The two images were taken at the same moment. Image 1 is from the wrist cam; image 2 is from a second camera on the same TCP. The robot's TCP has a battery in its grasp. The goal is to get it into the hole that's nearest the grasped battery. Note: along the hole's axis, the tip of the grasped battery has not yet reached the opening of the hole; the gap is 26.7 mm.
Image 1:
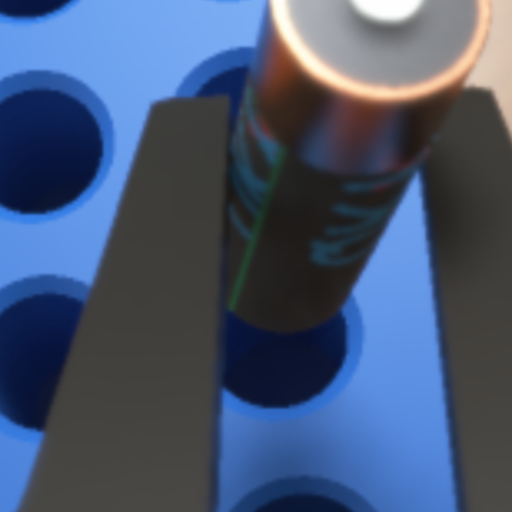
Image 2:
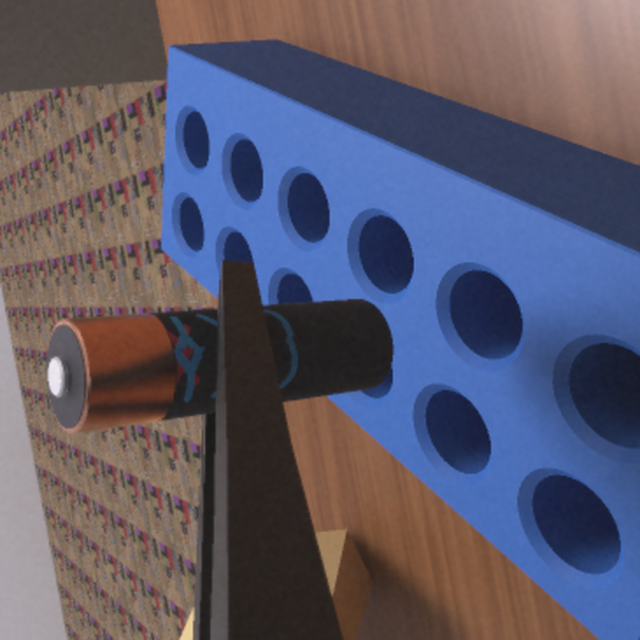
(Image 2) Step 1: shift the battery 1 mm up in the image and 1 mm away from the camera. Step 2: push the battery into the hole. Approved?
Not yet. That move goes the wrong way. Swing the battery's tail end 7.9° down in the image and 5.6° away from the camera, pivoting on its tip. Move the battery 1 mm down in the image and 1 mm away from the camera. Then push it straight in.
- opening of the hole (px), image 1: (275, 334)
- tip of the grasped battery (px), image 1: (282, 261)
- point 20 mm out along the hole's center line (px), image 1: (266, 284)
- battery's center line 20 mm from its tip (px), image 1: (313, 179)
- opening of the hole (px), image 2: (477, 316)
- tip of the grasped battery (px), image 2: (362, 343)
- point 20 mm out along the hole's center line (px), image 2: (392, 343)
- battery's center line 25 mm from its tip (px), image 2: (231, 357)
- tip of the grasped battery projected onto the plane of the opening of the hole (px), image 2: (479, 307)
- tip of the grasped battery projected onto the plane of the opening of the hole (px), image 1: (291, 331)

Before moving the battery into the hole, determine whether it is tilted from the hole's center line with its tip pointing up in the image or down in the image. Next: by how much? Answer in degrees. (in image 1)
2.2° down

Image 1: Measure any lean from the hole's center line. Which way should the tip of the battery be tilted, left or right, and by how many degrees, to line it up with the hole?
Right, 9.4 degrees

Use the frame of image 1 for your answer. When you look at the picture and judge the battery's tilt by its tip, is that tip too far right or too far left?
The tip is too far left.
